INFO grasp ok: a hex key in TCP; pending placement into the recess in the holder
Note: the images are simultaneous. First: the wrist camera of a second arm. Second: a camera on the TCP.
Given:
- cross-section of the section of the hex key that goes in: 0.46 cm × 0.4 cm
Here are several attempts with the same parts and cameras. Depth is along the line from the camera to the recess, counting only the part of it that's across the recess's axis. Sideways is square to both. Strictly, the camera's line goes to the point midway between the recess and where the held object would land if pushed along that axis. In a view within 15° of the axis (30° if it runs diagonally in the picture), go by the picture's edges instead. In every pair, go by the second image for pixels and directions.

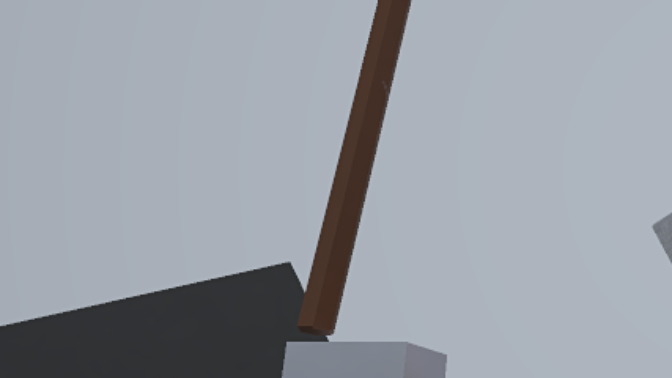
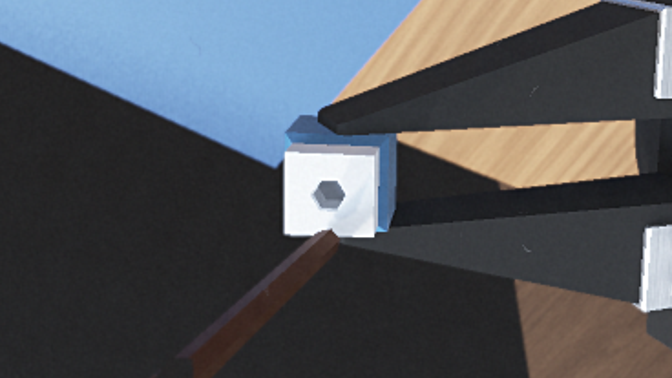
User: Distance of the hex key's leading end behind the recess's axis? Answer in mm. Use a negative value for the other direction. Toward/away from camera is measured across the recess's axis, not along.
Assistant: 6.4
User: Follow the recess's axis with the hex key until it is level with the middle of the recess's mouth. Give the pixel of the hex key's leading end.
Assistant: (329,237)

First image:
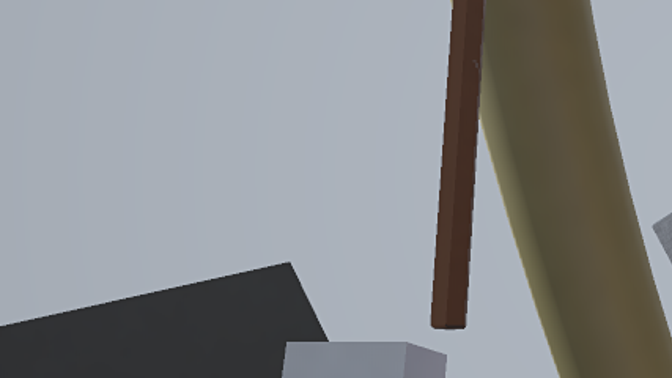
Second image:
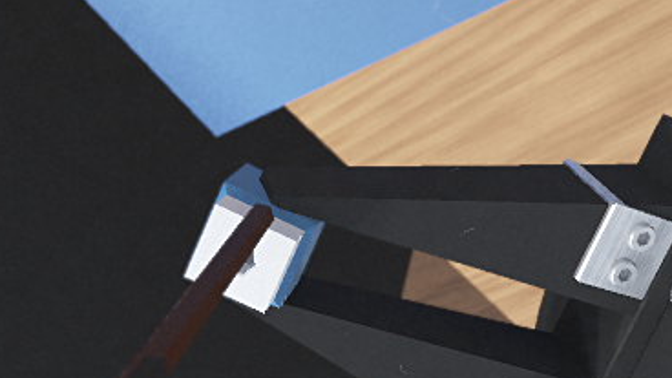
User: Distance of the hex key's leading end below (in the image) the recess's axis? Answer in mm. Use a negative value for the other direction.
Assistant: -8.3
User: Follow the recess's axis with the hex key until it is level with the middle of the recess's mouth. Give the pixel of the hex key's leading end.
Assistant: (265,211)

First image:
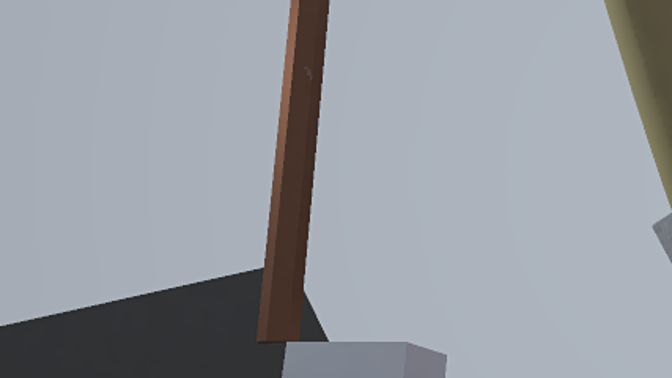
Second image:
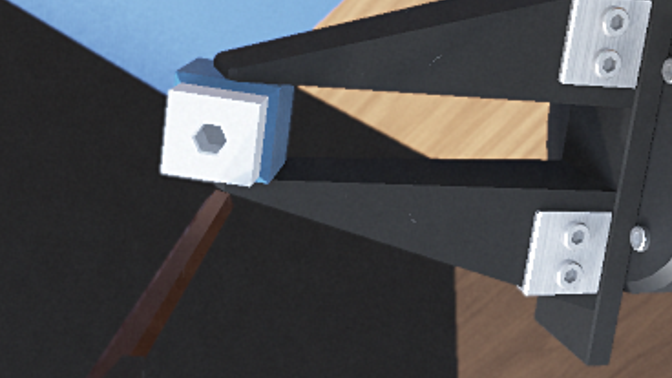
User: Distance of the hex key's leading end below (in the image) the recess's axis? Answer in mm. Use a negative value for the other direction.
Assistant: 10.6
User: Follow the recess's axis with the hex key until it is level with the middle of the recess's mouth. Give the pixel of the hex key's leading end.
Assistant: (220,201)

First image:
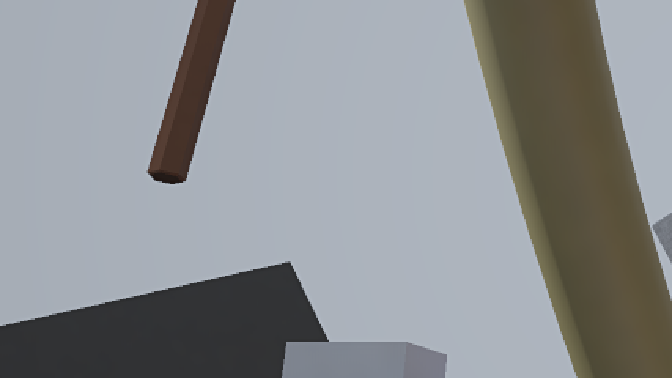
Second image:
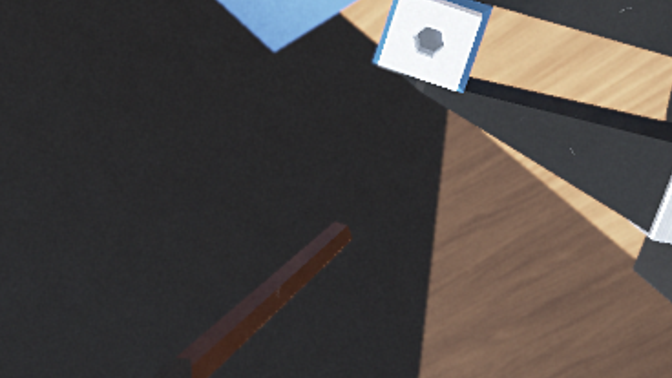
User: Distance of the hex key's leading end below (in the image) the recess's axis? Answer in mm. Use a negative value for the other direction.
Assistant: 28.6
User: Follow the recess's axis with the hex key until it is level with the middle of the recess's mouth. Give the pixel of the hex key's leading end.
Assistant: (357,195)

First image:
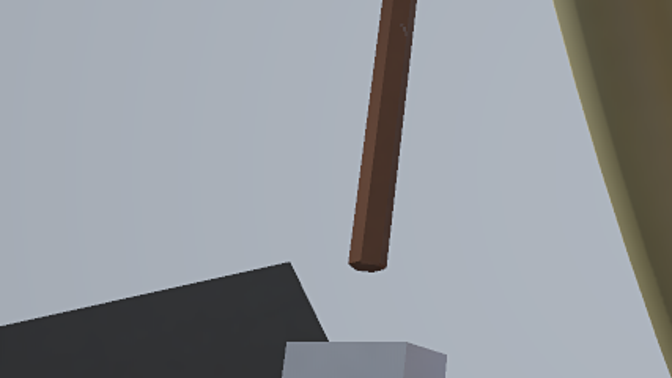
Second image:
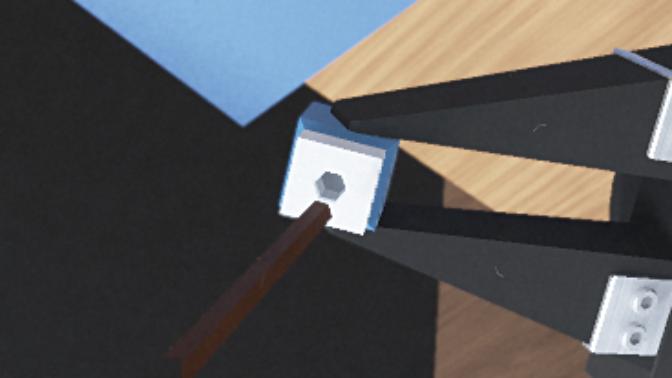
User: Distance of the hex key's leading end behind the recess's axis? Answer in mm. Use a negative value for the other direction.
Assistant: 1.6
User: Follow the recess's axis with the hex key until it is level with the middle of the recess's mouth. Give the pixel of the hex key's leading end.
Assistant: (329,195)

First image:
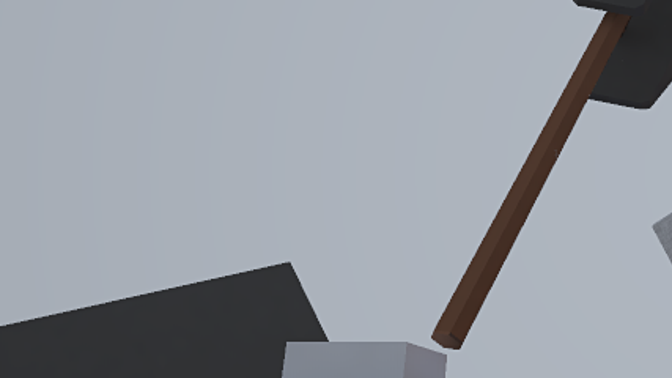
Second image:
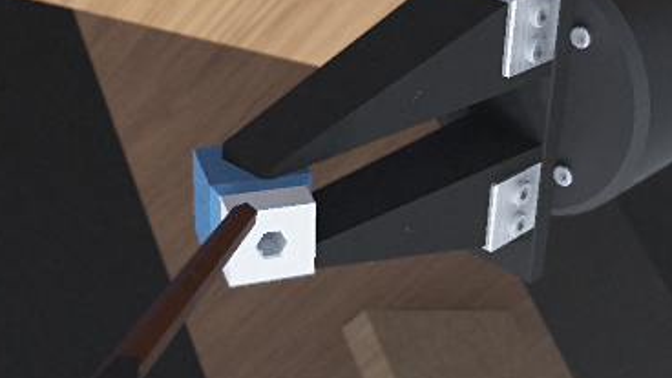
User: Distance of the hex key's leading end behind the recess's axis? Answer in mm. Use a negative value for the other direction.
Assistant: -8.7
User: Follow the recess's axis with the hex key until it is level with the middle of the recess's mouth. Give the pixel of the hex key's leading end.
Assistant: (243,210)
